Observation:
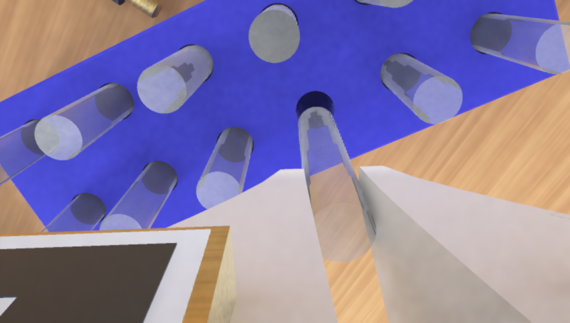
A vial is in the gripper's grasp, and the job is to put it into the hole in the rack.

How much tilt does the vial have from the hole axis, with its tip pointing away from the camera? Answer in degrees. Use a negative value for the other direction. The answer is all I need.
0
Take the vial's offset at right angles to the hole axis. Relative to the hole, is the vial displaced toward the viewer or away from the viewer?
Away from the viewer
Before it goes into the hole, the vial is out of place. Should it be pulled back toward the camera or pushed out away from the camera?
Pulled back
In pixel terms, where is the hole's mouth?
(315, 110)
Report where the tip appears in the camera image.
(316, 123)
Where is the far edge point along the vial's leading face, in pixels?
(319, 139)
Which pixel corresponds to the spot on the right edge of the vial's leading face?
(332, 120)
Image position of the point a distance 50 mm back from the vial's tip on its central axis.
(336, 210)
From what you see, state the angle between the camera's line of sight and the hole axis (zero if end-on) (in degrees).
15 degrees
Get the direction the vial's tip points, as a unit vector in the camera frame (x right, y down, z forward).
[0.00, -0.35, 0.94]
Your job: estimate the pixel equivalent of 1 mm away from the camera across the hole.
3.6
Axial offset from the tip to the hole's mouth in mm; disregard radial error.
Hard to tell when looking along the axis: about 0 to 13 mm. A look from the side would settle it.
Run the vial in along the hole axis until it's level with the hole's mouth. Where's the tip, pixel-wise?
(315, 118)
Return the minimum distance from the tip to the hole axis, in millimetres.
2.4 mm
